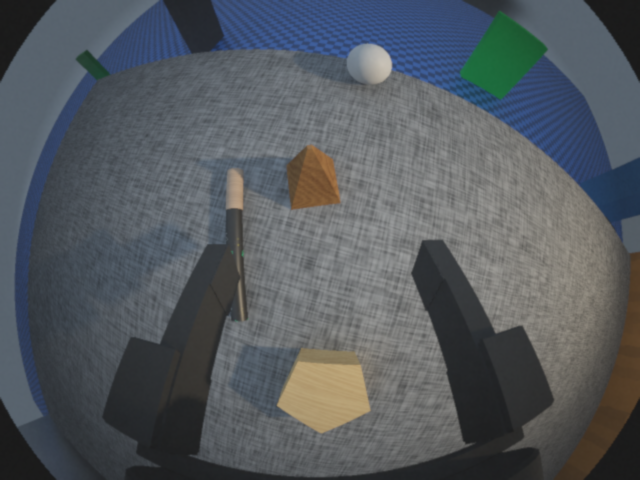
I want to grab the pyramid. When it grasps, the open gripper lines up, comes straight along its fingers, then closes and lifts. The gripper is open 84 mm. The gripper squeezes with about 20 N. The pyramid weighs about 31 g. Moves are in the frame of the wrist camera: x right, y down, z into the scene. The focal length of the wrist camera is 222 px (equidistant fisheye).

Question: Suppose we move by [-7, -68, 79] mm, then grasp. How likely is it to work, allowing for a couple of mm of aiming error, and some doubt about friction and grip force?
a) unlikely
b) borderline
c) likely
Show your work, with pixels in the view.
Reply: Open fingertips: [264, 170] and [365, 168]
Their height above the table: 31 mm
Way in: clear.
The fingers overlap it by 21 mm from their tips.
Width at the pads: 30 mm
Once gripped, the pads press on it about 20° from head-on.
Weight: about 31 g
Center of mass: [312, 175]
The pads can hold that.
Answer: c

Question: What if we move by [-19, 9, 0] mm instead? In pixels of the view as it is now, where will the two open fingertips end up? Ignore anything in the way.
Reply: [201, 278] and [377, 277]

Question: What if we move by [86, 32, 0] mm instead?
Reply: [415, 325] and [522, 302]

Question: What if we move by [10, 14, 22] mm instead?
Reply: [268, 283] and [415, 278]

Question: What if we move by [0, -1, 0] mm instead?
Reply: [235, 259] and [416, 255]
